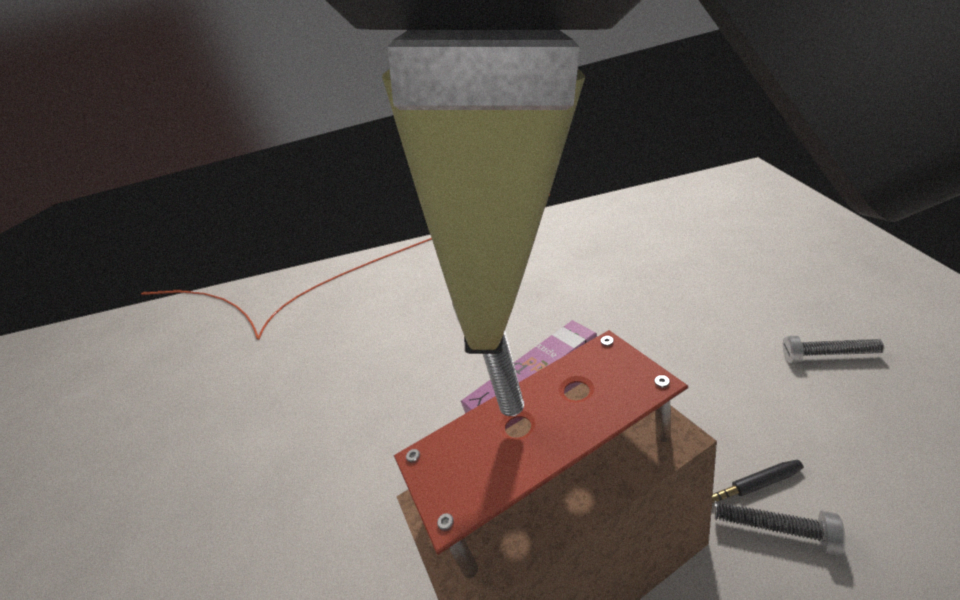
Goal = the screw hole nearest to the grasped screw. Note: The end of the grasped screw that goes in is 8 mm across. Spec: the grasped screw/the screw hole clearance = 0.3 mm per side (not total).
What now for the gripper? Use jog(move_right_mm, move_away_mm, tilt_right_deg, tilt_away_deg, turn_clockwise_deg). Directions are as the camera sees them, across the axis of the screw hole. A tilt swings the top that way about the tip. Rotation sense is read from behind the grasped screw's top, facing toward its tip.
jog(0.0, -0.1, 0, 0, 0)
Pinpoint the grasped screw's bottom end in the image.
(512, 407)
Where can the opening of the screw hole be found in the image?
(517, 424)
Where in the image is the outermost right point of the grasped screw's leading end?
(524, 403)
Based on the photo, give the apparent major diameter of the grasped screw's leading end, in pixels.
25 px
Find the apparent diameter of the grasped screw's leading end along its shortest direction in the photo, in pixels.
19 px
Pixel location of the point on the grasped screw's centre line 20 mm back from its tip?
(498, 360)
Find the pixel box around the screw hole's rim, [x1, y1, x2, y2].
[504, 414, 530, 436]
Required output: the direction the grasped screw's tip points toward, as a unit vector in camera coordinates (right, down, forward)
[0.23, 0.80, 0.55]
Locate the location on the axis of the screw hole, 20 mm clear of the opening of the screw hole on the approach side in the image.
(504, 381)
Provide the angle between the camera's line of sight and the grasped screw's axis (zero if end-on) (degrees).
42°
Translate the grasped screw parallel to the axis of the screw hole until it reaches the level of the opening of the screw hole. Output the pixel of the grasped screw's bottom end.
(517, 424)
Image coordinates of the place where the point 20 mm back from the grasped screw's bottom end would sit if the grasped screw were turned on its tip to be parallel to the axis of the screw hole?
(498, 360)
